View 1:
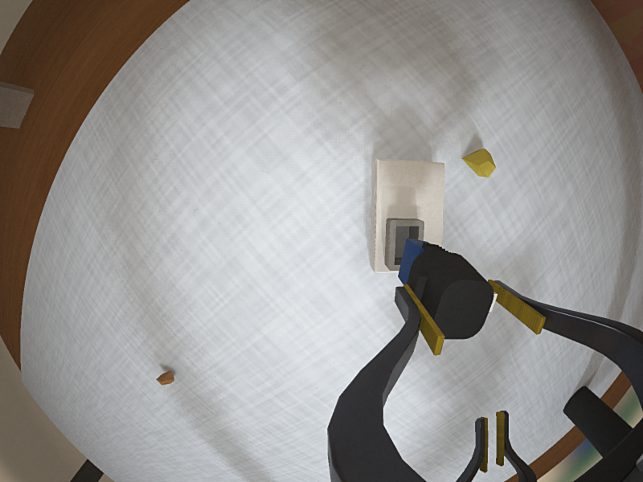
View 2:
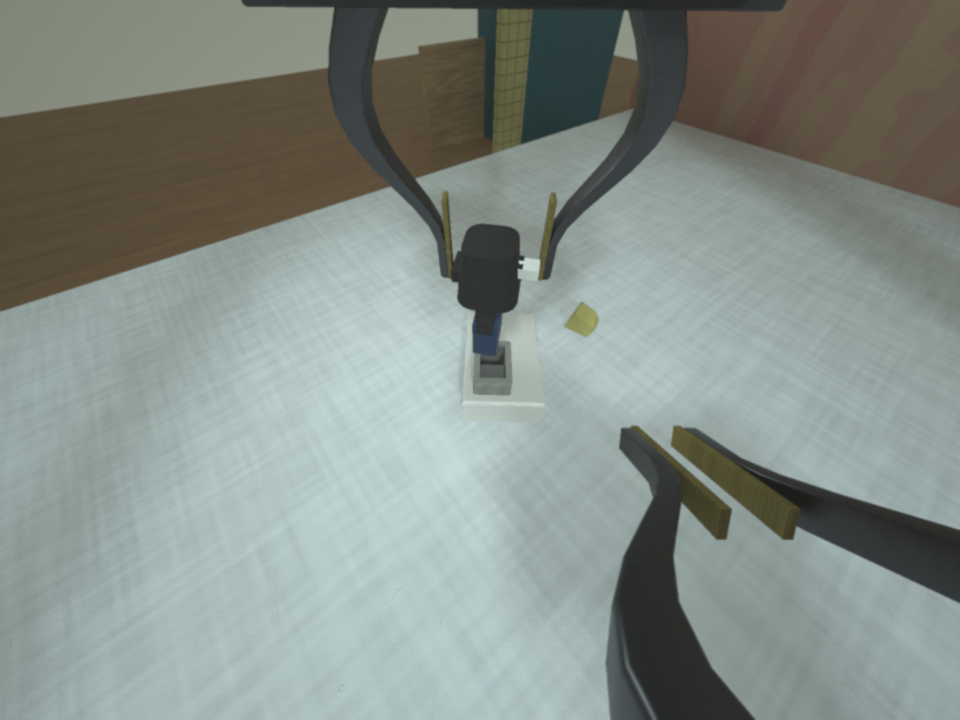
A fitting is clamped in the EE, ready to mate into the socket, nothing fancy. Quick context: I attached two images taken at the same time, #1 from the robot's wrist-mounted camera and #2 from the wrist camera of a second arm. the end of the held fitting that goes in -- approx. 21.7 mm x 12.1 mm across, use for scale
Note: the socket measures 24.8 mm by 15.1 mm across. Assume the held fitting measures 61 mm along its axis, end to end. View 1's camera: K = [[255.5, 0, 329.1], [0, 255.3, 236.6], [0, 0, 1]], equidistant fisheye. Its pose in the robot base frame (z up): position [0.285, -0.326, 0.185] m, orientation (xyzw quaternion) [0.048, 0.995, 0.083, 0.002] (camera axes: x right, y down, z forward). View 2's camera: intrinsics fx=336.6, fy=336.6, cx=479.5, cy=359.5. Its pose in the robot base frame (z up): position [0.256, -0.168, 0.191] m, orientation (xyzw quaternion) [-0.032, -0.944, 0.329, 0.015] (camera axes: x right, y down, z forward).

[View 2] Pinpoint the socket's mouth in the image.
[492, 360]
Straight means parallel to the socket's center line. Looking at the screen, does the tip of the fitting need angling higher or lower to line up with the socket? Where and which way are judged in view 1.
Lower
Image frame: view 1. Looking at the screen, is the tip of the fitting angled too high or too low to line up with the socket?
Too high
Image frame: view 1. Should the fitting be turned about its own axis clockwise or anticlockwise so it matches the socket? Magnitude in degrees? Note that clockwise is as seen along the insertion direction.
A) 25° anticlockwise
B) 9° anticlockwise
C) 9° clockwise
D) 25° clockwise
B
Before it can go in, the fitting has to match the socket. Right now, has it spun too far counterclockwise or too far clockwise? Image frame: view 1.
clockwise
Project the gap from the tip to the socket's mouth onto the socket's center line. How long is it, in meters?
0.0218 m
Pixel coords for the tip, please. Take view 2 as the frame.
[487, 339]
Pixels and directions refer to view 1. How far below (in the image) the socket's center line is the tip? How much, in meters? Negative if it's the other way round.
0.0027
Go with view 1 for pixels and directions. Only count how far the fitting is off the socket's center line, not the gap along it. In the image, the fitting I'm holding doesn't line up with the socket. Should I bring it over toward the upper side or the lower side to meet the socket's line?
upper
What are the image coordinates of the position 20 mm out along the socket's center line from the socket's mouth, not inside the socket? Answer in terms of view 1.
[417, 253]
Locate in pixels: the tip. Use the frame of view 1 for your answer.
[411, 258]
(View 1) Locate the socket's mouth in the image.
[406, 245]
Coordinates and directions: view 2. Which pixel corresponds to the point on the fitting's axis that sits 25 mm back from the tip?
[488, 306]
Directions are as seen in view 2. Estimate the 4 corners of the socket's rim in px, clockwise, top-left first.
[480, 344], [505, 345], [506, 378], [479, 377]
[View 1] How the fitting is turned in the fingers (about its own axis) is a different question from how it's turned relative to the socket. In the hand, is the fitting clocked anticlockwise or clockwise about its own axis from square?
Clockwise
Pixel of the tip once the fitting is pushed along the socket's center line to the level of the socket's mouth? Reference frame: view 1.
[401, 250]
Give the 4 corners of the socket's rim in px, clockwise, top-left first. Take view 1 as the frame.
[396, 226], [419, 226], [416, 264], [394, 265]
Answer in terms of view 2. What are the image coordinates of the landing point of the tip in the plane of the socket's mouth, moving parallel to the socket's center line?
[486, 364]
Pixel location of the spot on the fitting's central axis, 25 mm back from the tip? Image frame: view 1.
[428, 274]
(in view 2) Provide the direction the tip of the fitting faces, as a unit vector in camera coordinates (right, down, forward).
[0.00, 0.58, 0.81]
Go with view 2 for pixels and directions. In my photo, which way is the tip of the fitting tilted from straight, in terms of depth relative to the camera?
Away from the camera
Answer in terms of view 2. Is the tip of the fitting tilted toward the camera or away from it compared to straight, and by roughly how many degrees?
Away from the camera, 3°
